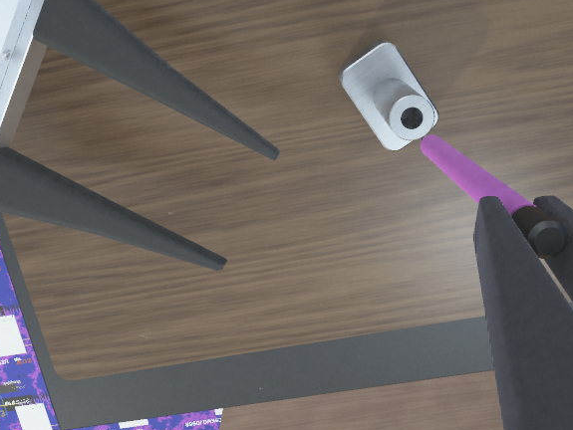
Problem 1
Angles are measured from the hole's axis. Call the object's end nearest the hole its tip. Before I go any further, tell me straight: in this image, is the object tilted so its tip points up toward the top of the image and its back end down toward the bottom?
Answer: No

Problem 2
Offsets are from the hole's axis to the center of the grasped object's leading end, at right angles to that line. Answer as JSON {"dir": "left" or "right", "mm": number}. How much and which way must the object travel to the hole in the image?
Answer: {"dir": "right", "mm": 3.3}
